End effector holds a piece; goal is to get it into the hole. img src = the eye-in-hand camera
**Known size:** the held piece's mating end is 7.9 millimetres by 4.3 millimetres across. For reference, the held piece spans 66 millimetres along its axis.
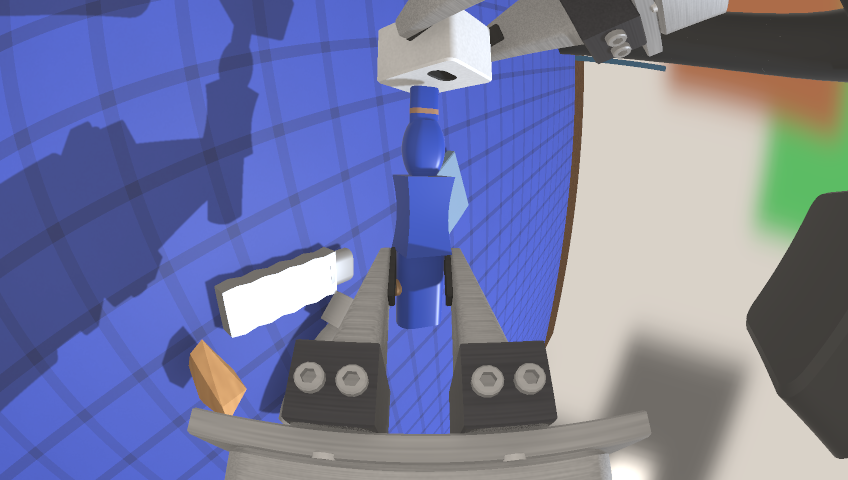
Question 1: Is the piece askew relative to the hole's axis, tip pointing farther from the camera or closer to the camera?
closer

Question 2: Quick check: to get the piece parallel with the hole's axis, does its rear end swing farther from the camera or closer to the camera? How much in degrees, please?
6° closer

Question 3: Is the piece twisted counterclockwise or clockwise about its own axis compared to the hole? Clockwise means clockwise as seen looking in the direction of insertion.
counterclockwise

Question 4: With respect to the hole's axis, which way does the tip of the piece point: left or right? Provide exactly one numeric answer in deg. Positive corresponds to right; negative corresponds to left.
1

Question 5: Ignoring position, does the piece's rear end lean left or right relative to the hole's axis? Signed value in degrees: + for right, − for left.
-1

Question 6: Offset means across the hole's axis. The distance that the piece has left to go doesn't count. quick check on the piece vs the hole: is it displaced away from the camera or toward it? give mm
away from the camera, 4.0 mm
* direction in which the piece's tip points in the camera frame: [0.02, -0.97, -0.22]
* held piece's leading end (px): (424, 87)
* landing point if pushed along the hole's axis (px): (424, 80)

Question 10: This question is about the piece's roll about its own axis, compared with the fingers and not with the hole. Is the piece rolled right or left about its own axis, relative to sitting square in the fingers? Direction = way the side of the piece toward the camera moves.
right
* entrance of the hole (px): (442, 75)
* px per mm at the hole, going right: 3.9
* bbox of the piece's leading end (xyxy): [410, 85, 438, 90]

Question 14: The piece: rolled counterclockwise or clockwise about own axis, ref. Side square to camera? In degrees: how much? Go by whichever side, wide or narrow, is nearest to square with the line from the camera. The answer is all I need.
22° clockwise
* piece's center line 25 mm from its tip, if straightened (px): (424, 179)
